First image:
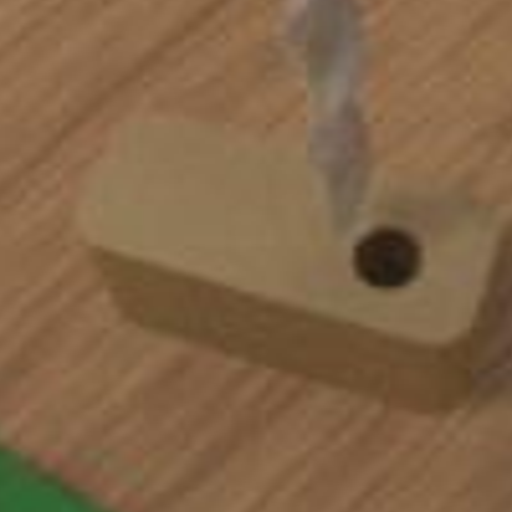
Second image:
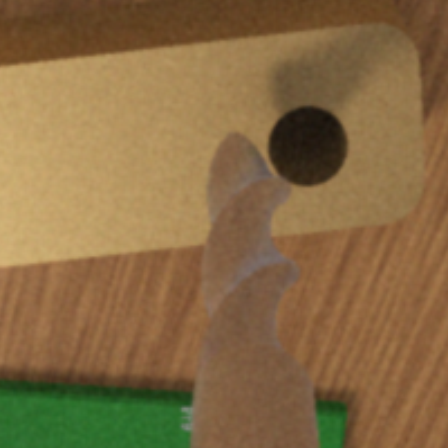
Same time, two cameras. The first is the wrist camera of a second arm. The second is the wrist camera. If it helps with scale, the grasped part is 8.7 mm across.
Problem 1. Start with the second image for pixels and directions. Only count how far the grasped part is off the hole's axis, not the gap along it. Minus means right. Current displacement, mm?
6.6 mm
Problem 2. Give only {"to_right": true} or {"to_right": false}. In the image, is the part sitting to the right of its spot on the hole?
{"to_right": false}
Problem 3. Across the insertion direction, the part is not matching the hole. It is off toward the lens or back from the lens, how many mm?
Toward the lens, 1.2 mm.
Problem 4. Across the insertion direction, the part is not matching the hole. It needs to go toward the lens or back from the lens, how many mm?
Back from the lens, 1.2 mm.
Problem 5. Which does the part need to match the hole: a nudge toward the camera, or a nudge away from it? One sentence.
It needs a nudge away from the camera.
